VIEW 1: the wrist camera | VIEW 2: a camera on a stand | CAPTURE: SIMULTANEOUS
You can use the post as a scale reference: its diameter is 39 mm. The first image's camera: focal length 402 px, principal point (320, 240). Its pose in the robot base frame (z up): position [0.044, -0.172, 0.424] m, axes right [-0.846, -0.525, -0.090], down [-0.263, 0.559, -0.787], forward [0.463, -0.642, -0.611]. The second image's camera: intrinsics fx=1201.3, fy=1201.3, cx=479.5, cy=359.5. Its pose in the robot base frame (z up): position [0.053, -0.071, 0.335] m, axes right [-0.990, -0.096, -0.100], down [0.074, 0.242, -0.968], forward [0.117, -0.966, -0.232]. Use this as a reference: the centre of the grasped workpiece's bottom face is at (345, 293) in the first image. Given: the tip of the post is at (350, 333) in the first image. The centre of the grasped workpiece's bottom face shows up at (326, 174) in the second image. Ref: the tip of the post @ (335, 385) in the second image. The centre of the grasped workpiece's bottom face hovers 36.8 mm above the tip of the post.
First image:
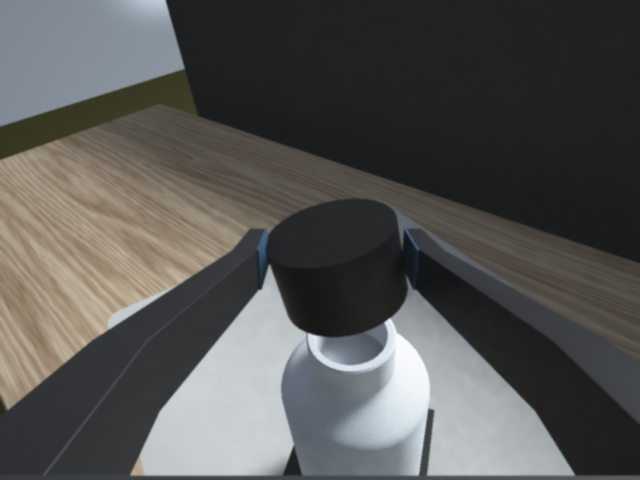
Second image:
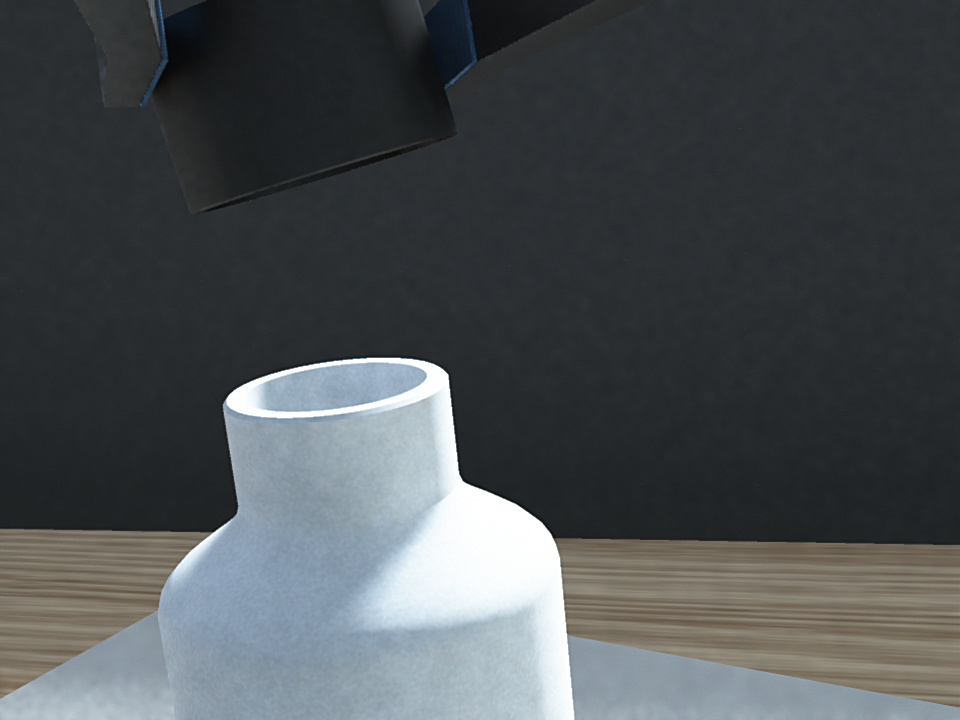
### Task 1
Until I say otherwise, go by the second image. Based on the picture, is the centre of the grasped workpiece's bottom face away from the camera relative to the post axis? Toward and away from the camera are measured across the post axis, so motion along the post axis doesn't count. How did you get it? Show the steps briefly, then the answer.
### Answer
The second image: lower end at (326, 174), post at (335, 385)
The first image: lower end at (345, 293), post at (350, 333)
Let g be the gap along the axis, d the offset away from the second image's camera, and s the offset to the right in the second image
s ≈ 2.9 mm
In the second image it looks 33.0 mm out along the axis: 0.97 g + 0.24 d = 33.0
In the first image it looks 13.8 mm out along the axis: 0.63 g + 0.74 d - 0.24 s = 13.8
Solving: g = 37.0 mm, d = -11.9 mm
So: no

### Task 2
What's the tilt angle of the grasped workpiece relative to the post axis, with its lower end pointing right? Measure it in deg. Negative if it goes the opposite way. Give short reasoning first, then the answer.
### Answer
Lower end at (326, 174)
20 mm back along its center line: (285, 49)
If it were straight, that would be at (309, 43)
The difference has a component of 23.7 px left
At about 6.55 px/mm, that's 23.7 / 6.55 = 3.6 mm
Its upper end leans asin(3.6 / 20) = 10° that way, so its lower end points right
So: 10

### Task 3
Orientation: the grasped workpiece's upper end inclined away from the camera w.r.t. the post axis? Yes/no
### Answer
yes

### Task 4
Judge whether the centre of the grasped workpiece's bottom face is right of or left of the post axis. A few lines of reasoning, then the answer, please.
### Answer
Lower end at (326, 174), post at (335, 385)
Gap along the axis ≈ 36.8 mm
Pushed straight on, it lands at (355, 400)
Its miss has a component of 17.1 px right
Scale that way ≈ 5.97 px/mm
Offset = 17.1 / 5.97 = 2.9 mm
So: right

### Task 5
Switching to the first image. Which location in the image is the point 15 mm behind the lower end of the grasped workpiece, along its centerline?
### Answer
(336, 258)

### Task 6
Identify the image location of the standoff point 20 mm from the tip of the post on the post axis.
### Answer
(348, 301)

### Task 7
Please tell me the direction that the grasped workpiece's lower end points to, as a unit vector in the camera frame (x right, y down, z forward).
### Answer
[0.23, 0.85, 0.48]

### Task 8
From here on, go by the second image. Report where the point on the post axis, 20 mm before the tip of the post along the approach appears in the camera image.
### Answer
(320, 271)

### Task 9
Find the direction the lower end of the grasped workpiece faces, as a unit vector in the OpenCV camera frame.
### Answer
[0.29, 0.94, 0.16]

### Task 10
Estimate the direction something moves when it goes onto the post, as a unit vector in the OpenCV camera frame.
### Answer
[0.10, 0.97, 0.23]

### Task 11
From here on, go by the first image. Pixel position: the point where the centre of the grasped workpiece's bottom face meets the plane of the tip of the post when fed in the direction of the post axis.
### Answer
(350, 357)
